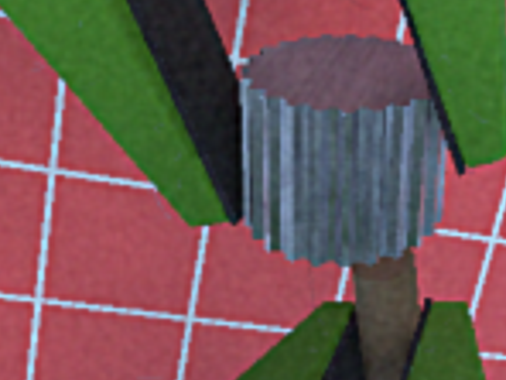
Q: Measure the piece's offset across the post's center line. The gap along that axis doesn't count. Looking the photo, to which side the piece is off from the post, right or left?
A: Left
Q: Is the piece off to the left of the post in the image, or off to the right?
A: It's off to the left.
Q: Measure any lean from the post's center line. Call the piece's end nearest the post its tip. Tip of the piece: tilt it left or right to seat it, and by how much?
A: Right by 7°
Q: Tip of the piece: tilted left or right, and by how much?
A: Left by 7°
